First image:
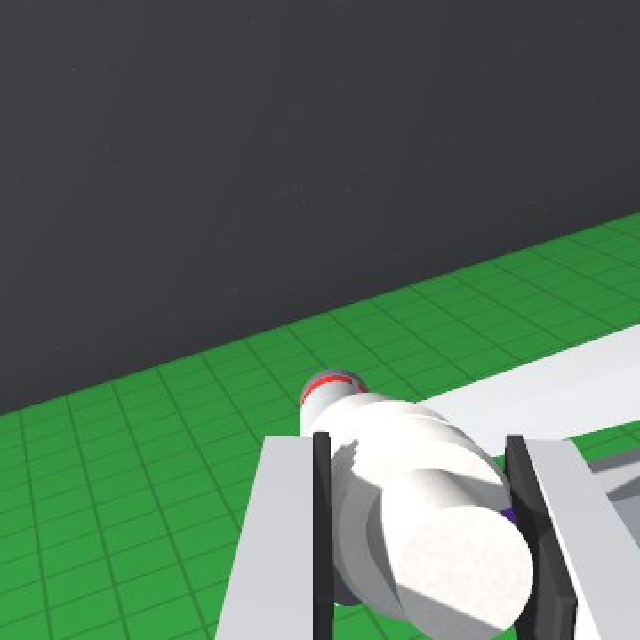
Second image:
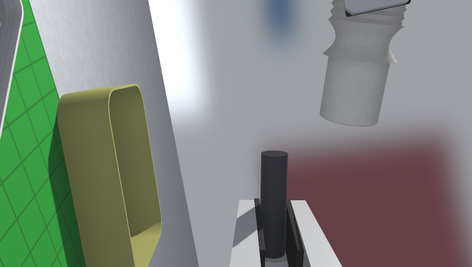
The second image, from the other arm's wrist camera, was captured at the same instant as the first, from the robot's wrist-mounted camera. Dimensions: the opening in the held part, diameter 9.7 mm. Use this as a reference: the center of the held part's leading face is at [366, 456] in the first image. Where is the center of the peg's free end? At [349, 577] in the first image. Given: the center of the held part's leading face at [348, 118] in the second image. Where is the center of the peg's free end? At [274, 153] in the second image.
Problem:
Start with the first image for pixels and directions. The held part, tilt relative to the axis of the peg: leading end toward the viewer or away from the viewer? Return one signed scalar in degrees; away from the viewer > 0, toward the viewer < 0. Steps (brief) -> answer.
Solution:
Leading end at [366, 456]
50 mm back along its center line: [446, 552]
If it were straight, that would be at [389, 606]
The difference has a component of 43.7 px toward the viewer
At about 9.3 px/mm, that's 43.7 / 9.3 = 4.7 mm
Its tail end leans asin(4.7 / 50) = 5° that way, so its leading end points away from the viewer
Final answer: +5
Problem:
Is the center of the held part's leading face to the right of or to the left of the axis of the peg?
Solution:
right
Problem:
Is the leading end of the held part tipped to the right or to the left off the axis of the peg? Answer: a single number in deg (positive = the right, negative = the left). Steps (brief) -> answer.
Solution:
Leading end at [366, 456]
50 mm back along its center line: [446, 552]
If it were straight, that would be at [389, 606]
The difference has a component of 62.7 px to the right
At about 9.7 px/mm, that's 62.7 / 9.7 = 6.5 mm
Its tail end leans asin(6.5 / 50) = 7° that way, so its leading end points to the left
Final answer: -7
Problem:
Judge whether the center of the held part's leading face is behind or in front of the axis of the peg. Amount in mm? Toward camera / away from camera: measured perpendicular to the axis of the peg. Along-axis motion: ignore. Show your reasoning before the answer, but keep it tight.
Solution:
The first image: leading end at [366, 456], peg at [349, 577]
The second image: leading end at [348, 118], peg at [274, 153]
Let g be the gap along the axis, d the offset away from the first image's camera, and s the offset to the right in the first image
s ≈ 4.5 mm
In the first image it looks -16.3 mm out along the axis: 0.39 g + 0.92 d - 0.03 s = -16.3
In the second image it looks 11.9 mm out along the axis: 0.97 g - 0.22 s = 11.9
Solving: g = 13.3 mm, d = -23.2 mm
Final answer: in front, 23.2 mm
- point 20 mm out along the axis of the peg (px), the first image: [354, 635]
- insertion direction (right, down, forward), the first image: [-0.03, -0.12, 0.99]
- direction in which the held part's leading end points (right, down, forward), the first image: [-0.15, -0.01, 0.99]
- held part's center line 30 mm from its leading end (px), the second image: [365, 21]
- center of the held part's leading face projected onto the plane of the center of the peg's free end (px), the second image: [345, 158]
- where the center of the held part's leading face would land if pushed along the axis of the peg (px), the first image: [362, 429]
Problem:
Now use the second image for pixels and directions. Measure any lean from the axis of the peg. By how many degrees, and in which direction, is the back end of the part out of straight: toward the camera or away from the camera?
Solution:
7°, toward the camera
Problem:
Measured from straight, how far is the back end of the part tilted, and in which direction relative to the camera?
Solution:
7°, toward the camera
